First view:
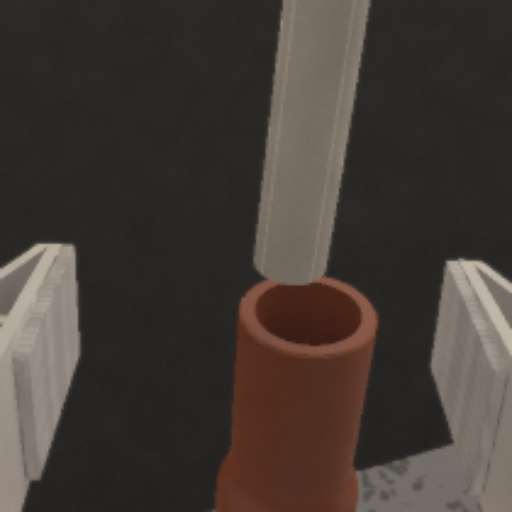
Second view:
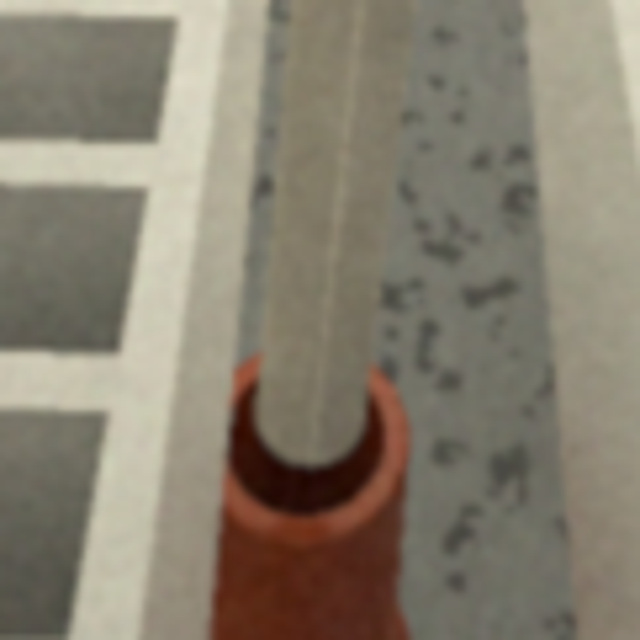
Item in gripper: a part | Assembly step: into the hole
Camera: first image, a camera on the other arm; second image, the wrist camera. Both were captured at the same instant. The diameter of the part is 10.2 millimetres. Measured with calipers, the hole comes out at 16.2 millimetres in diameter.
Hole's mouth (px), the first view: (308, 311)
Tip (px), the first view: (289, 263)
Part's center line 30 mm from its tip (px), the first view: (317, 66)
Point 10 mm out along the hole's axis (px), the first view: (314, 256)
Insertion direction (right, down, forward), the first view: [-0.07, 0.82, 0.57]
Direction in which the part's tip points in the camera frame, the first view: [-0.10, 0.79, 0.60]
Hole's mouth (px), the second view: (305, 434)
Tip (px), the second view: (310, 412)
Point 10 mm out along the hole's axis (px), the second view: (307, 367)
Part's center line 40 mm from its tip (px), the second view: (344, 95)
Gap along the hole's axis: 11 mm
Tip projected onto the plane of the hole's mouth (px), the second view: (308, 485)
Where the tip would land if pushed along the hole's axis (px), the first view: (284, 324)
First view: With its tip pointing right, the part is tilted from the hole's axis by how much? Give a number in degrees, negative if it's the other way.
-2
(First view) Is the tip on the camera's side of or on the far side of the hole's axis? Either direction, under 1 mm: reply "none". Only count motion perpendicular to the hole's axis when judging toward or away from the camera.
Camera's side
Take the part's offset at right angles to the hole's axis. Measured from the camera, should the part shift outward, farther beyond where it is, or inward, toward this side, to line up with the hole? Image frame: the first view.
Outward
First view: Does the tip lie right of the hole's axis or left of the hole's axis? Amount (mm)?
Left, 3 mm
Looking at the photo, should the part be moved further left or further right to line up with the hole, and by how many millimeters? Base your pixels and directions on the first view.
Further right, 3 mm
